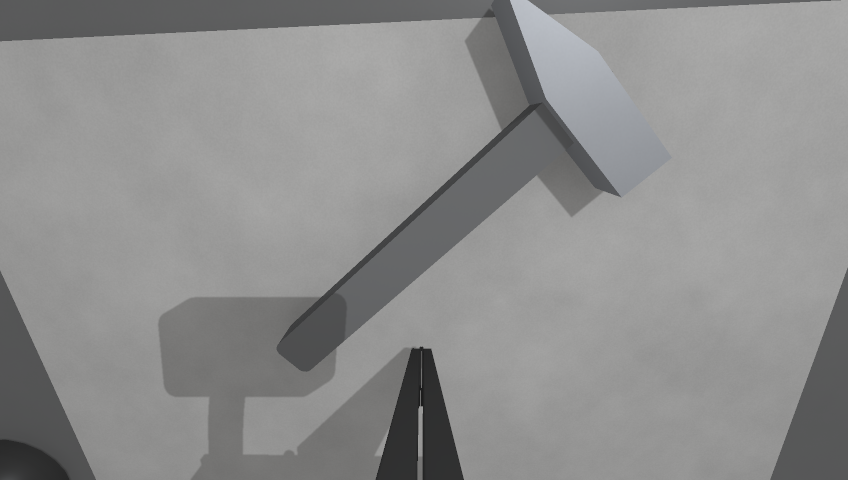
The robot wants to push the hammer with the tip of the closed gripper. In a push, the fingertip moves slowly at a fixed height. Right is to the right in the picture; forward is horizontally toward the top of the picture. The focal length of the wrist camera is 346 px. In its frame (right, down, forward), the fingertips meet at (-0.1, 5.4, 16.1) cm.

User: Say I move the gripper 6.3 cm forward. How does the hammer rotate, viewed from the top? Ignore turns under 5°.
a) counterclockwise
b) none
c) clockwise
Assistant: c
